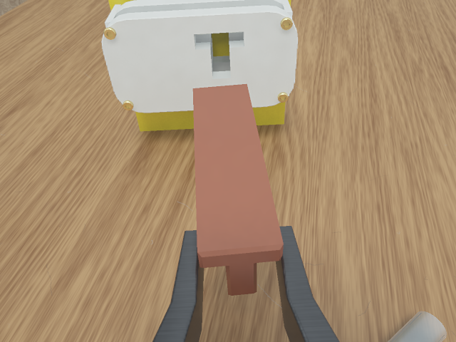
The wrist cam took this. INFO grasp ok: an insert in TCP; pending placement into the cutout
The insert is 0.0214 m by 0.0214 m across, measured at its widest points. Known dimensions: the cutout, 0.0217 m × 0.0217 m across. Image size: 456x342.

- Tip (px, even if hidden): [221, 107]
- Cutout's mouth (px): [220, 56]
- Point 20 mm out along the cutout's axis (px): [220, 78]
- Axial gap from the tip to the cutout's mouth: 27 mm
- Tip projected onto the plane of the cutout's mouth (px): [221, 76]
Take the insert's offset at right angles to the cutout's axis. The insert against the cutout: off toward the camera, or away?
away
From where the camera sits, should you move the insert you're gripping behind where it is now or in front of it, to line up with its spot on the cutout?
In front
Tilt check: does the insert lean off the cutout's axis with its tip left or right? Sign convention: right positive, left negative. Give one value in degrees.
-4
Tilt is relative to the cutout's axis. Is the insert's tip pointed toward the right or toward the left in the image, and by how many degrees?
Toward the left, 4°
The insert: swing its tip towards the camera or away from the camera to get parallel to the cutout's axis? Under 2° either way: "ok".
ok
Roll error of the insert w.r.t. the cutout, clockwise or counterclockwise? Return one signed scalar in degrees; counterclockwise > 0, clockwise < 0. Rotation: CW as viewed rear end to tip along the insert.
0
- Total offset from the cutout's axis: 10 mm
